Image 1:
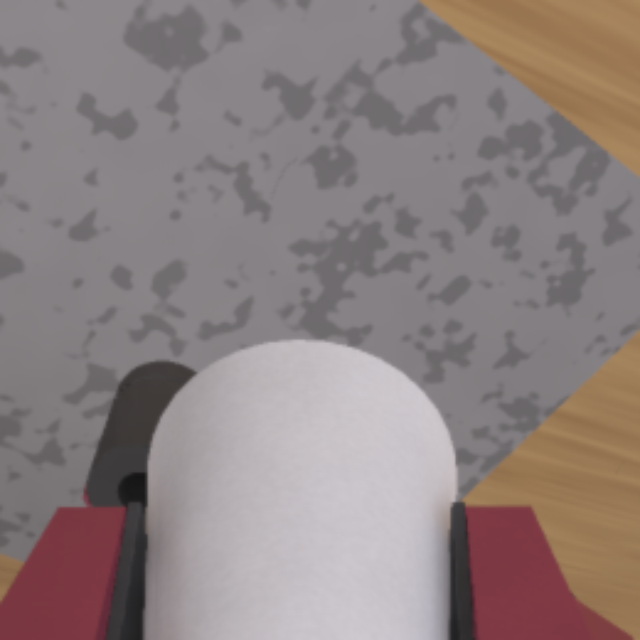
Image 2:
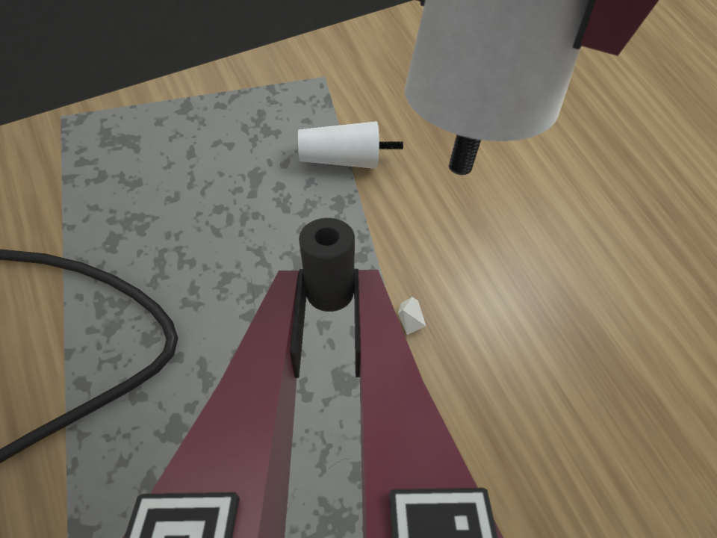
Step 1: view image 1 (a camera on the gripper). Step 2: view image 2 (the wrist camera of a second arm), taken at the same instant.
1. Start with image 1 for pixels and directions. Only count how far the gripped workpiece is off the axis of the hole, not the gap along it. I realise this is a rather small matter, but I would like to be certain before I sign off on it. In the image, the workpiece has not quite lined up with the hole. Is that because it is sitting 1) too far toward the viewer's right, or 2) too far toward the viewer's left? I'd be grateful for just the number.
1

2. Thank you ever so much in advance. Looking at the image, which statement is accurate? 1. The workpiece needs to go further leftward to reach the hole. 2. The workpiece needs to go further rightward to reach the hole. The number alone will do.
1

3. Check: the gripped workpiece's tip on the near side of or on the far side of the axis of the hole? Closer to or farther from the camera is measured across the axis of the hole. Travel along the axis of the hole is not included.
Near side

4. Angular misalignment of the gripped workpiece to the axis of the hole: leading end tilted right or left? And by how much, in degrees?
1° left

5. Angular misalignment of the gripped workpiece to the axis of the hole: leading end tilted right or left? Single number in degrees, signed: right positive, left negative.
-1
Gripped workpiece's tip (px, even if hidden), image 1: (306, 399)
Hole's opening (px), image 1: (142, 493)
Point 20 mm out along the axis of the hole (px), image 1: (120, 575)
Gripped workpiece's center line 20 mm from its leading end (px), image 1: (303, 485)
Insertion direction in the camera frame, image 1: [-0.05, -0.53, 0.85]
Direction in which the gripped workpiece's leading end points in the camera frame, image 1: [-0.07, -0.52, 0.85]
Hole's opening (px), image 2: (326, 236)
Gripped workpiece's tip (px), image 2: (460, 168)
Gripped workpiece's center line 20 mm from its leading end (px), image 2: (481, 91)
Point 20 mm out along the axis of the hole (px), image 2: (323, 178)
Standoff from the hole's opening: 19.1 mm
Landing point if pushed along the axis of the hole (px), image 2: (446, 222)
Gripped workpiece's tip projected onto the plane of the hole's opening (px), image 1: (312, 331)
